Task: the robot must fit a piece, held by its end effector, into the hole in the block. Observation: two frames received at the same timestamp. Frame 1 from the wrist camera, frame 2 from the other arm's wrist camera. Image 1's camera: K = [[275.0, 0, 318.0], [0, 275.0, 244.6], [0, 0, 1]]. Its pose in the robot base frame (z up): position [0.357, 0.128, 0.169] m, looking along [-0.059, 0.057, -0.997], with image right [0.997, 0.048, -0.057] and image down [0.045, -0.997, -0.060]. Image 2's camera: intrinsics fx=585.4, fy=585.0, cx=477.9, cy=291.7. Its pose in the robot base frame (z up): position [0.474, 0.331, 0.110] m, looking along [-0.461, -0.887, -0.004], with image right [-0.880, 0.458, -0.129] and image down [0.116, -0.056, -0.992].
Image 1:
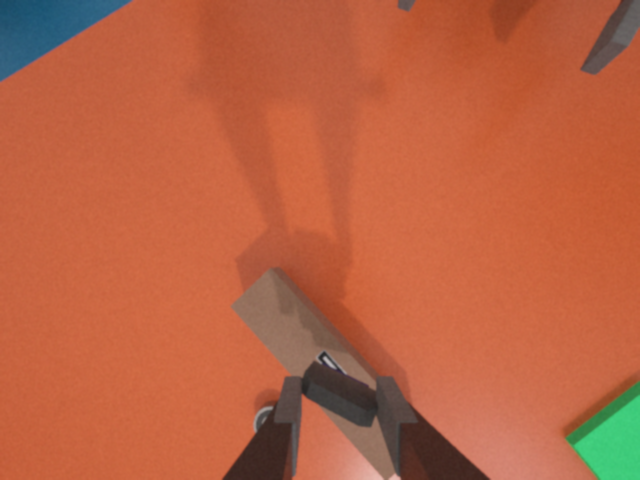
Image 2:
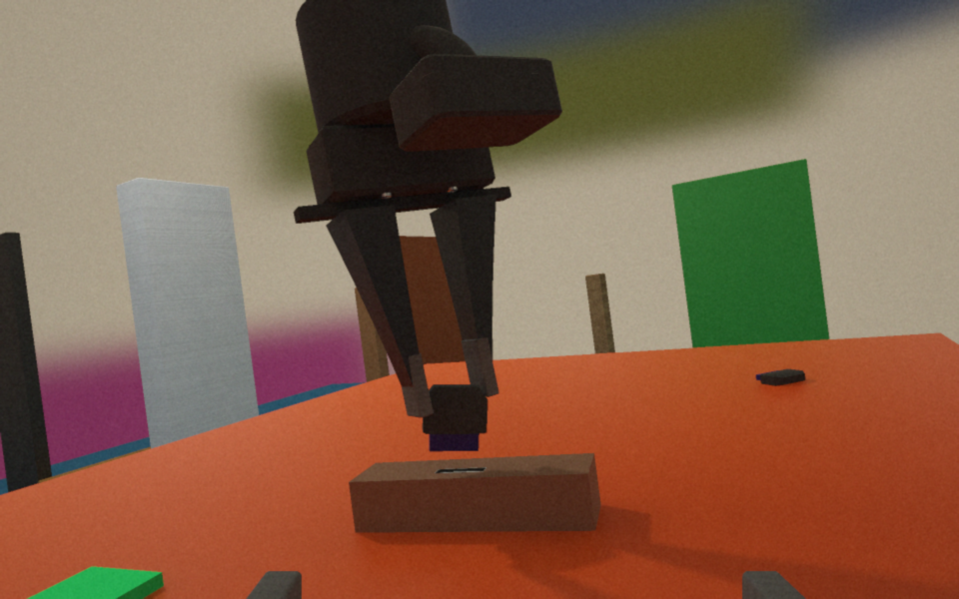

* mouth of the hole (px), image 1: (336, 371)
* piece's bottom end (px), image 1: (343, 378)
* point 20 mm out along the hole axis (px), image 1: (337, 390)
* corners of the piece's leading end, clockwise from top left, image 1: (322, 362), (368, 385), (365, 394), (318, 371)
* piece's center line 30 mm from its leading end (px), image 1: (335, 402)
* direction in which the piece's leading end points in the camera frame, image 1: [0.18, 0.17, 0.97]
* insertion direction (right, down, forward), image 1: [0.06, 0.06, 1.00]
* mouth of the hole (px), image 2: (460, 470)
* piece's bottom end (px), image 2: (453, 450)
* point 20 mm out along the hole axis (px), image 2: (455, 429)
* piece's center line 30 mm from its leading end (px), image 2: (455, 387)
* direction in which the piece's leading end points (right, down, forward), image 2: [-0.04, 1.00, 0.03]
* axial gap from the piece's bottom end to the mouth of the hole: 11.0 mm
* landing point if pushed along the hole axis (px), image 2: (456, 472)
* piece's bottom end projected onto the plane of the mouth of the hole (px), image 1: (342, 369)

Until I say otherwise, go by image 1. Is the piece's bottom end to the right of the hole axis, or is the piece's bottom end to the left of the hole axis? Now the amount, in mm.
right, 3.0 mm

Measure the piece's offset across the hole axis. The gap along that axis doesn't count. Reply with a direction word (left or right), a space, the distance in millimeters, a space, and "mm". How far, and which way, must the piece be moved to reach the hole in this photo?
left 3.0 mm

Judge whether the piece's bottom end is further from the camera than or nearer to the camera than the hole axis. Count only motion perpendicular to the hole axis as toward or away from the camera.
nearer

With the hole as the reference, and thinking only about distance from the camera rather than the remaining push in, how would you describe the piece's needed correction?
Further from the camera

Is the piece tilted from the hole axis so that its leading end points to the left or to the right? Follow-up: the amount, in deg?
right, 7 degrees

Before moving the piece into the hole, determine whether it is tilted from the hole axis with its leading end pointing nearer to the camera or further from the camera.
further

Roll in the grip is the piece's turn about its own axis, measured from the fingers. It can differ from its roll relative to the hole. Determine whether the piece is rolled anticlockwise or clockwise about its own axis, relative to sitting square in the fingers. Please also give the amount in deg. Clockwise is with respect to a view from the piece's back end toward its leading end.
clockwise, 23 degrees

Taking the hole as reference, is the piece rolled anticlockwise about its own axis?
yes

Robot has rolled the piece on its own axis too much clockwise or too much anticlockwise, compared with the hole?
anticlockwise
